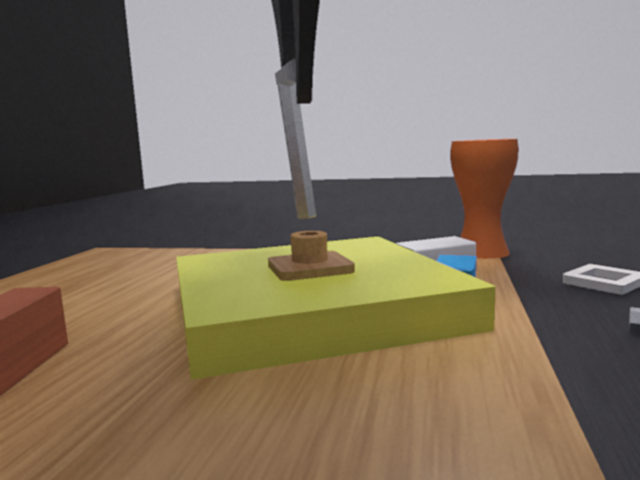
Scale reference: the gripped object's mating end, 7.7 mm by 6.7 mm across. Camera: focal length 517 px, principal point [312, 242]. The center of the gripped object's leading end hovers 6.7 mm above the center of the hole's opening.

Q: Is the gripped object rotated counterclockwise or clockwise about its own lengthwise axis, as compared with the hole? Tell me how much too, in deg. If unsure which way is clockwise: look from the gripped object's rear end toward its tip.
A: 3° clockwise

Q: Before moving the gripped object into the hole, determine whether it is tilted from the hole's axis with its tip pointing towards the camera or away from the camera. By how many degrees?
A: 2° away

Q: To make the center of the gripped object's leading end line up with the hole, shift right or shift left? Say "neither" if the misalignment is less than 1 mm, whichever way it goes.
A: neither

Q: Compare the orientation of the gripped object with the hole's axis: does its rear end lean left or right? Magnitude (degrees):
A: 6° left

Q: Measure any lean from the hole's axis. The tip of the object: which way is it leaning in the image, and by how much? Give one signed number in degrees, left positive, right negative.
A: -6°
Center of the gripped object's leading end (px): [306, 217]
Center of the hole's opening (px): [308, 233]
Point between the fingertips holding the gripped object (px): [296, 106]
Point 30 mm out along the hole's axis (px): [305, 155]
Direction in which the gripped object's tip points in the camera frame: [0.14, 0.96, 0.23]
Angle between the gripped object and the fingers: 8°
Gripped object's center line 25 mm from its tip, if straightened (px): [303, 151]
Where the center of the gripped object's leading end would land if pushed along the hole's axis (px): [307, 234]
